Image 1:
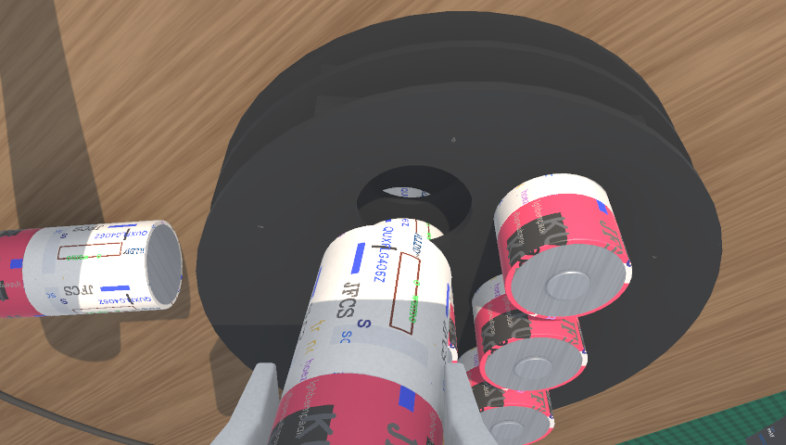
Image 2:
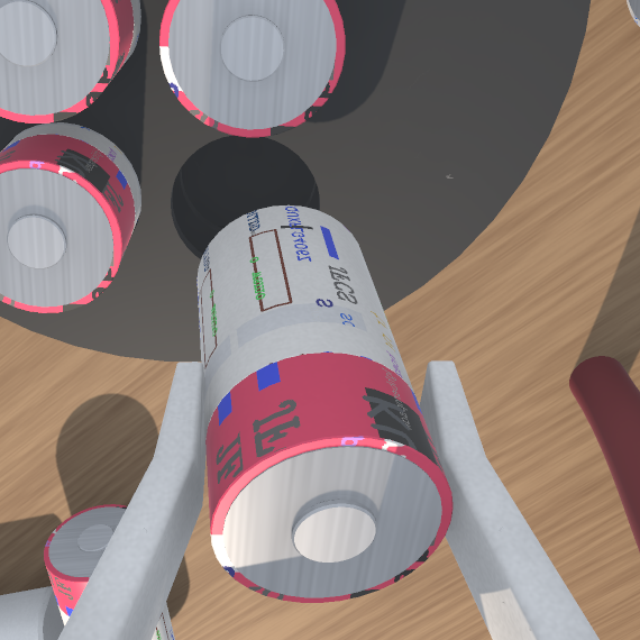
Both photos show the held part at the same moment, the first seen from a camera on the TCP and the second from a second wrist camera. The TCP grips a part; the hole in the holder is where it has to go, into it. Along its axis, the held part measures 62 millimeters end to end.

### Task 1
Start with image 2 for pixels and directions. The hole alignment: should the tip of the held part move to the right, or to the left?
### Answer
Left
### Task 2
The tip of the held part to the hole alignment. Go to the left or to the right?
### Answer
Left
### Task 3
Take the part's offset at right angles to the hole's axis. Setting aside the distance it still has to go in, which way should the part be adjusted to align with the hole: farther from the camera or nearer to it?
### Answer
Nearer
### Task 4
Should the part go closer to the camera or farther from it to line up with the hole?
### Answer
Closer
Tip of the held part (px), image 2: x=281, y=278
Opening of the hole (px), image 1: x=414, y=210
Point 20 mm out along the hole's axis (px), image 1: x=416, y=262
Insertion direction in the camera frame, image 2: [0.01, -0.43, 0.90]
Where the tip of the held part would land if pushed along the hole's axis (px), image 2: x=280, y=223
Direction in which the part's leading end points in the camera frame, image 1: [0.11, -0.61, 0.78]
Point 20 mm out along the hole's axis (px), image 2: x=242, y=243
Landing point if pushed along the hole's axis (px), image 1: x=386, y=199
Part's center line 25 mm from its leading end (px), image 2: x=298, y=358
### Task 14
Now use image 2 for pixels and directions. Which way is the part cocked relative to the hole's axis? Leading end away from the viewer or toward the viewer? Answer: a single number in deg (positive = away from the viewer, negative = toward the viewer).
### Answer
-7
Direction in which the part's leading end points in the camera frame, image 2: [-0.10, -0.53, 0.84]
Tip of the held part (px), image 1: x=386, y=275
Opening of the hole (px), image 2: x=245, y=206
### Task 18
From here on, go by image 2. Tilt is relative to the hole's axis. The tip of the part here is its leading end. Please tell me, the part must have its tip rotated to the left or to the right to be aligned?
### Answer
To the right.
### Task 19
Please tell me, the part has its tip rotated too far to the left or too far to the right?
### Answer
Too far to the left.
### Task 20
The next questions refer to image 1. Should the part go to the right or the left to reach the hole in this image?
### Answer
The right
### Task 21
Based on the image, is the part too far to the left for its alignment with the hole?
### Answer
Yes
